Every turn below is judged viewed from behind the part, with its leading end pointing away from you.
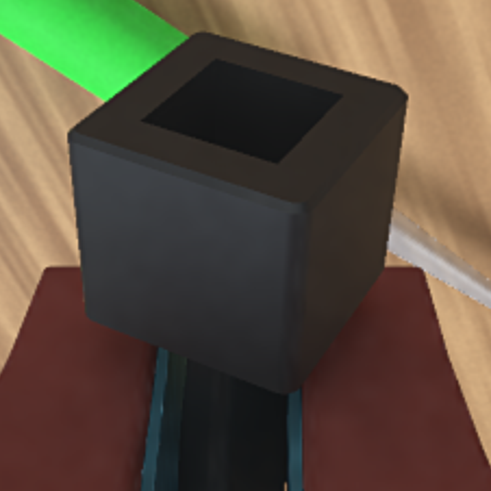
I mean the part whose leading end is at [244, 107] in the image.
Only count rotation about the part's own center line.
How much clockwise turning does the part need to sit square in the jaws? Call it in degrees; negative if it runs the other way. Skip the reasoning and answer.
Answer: 27

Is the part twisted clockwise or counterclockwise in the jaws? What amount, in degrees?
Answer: 27° counterclockwise

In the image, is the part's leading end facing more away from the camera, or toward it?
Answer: toward
